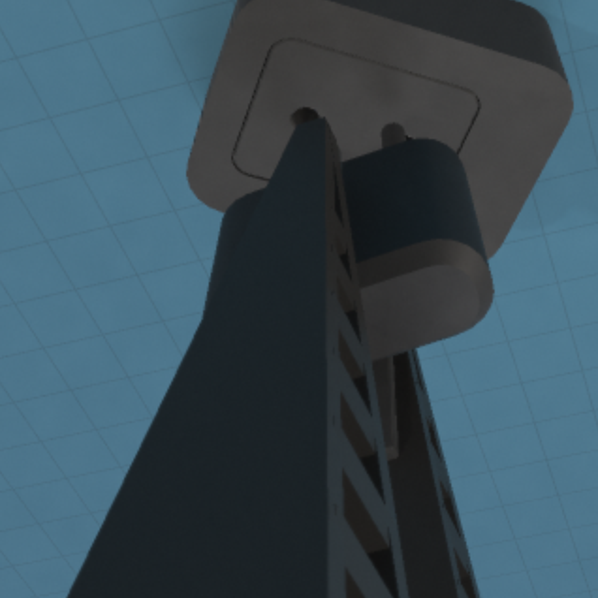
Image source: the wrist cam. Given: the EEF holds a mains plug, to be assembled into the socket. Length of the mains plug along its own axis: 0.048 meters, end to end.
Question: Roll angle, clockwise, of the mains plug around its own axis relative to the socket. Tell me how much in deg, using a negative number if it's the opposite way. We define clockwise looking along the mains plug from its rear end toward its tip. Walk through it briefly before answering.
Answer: Across its tip, its midline runs from x=283, y=169 to x=403, y=128
Matched to the socket, that would run from x=281, y=131 to x=403, y=166
So it's rolled about 39° counterclockwise
=> -39
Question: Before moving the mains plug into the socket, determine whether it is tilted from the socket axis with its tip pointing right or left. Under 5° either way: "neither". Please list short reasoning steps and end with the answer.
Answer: Tip at x=343, y=148
10 mm back along its center line: x=343, y=178
If it were straight, that would be at x=341, y=185
The difference has a component of 1.8 px right
At about 5.87 px/mm, that's 1.8 / 5.87 = 0.3 mm
Its rear end leans asin(0.3 / 10) = 2° that way, so its tip points left
=> neither
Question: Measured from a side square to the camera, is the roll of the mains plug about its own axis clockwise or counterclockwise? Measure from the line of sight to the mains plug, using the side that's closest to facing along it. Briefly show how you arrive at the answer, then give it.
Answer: Across its tip, its midline runs from x=283, y=169 to x=403, y=128
Square to the camera, that would run from x=278, y=150 to x=407, y=147
So it's rolled about 19° counterclockwise
=> Counterclockwise
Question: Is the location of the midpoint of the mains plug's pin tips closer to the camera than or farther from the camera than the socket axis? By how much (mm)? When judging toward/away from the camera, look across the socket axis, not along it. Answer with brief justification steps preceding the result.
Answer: Tip at x=343, y=148, socket at x=354, y=133
Gap along the axis ≈ 5.6 mm
Pushed straight in, it lands at x=344, y=129
Its miss has a component of 3.0 px closer to the camera
Scale that way ≈ 4.36 px/mm
Offset = 3.0 / 4.36 = 0.7 mm
=> 0.7 mm closer
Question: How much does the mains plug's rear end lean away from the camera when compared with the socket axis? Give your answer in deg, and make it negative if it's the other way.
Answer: -9
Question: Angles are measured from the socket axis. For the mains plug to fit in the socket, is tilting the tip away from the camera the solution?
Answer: No
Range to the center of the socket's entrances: 17.7 cm
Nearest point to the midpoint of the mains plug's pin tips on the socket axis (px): x=353, y=152
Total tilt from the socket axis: 9°
